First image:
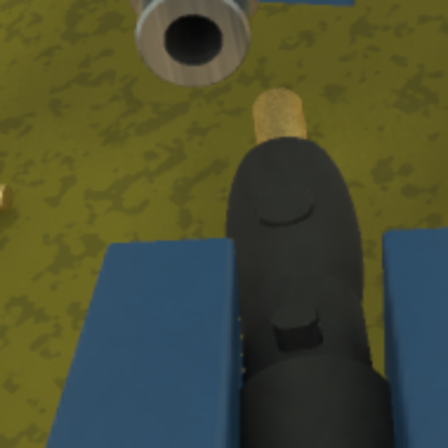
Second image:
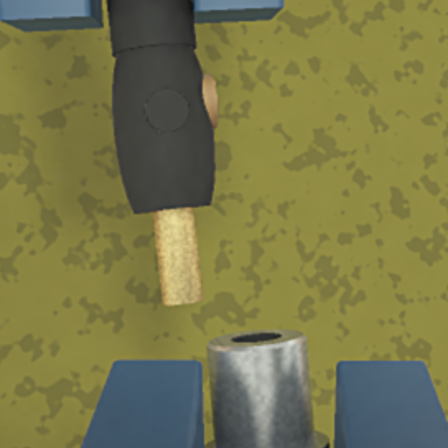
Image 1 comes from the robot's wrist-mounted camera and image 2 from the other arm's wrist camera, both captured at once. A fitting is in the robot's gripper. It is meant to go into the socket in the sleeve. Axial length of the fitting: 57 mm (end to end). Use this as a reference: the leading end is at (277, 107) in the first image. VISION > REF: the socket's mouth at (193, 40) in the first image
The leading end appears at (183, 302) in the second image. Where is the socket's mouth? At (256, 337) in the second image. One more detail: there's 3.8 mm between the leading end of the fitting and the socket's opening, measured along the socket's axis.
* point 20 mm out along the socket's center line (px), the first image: (189, 158)
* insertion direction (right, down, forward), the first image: [-0.05, -0.44, 0.90]
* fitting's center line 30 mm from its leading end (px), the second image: (153, 40)
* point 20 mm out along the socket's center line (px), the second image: (240, 153)
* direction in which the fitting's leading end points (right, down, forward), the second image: [0.12, 0.99, -0.05]
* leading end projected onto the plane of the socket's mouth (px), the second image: (185, 335)
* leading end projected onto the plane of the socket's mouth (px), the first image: (276, 86)
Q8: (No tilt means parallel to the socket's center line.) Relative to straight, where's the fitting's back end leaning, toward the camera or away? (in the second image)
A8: It's leaning away from the camera.
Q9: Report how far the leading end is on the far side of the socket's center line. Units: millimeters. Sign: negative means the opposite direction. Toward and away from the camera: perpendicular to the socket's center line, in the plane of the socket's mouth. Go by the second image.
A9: 5.5
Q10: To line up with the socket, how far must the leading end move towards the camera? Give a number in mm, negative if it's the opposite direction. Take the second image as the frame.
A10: 5.5
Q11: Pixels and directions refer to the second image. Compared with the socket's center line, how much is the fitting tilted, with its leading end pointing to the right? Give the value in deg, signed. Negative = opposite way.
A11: 1.8
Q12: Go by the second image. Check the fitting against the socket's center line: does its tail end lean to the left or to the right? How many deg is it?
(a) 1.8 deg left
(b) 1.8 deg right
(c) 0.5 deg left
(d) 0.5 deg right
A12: a
